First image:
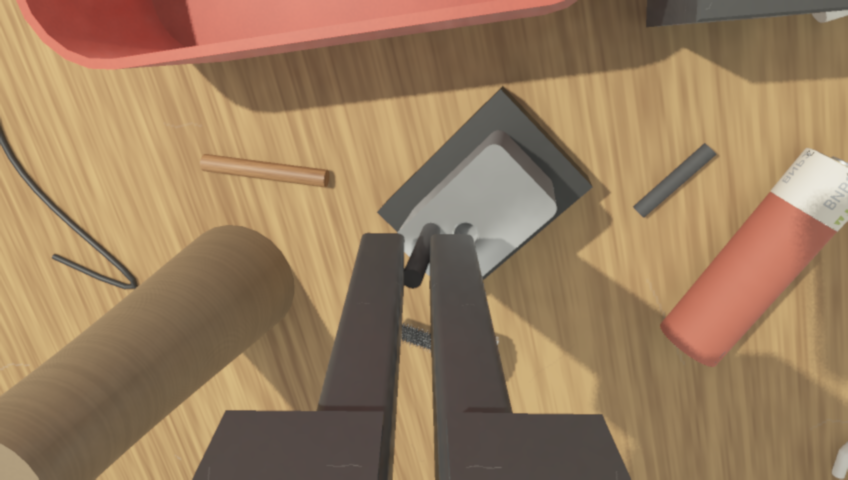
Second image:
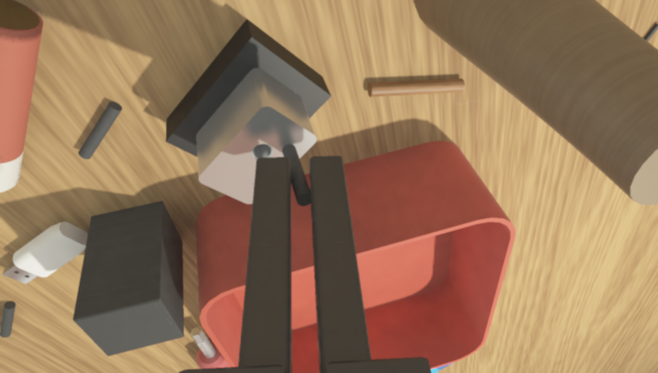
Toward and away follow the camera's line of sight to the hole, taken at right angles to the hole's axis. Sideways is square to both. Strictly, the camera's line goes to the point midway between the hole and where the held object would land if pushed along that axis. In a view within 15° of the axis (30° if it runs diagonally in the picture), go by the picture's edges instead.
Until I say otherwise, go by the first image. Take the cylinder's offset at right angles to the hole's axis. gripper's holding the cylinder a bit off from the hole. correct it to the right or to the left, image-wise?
to the right
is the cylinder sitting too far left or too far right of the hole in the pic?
too far left
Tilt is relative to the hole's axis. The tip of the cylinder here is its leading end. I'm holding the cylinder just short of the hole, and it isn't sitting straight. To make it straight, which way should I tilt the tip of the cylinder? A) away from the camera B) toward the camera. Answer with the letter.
A
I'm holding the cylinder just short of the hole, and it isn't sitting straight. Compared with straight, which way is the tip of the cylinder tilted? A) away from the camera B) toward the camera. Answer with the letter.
B
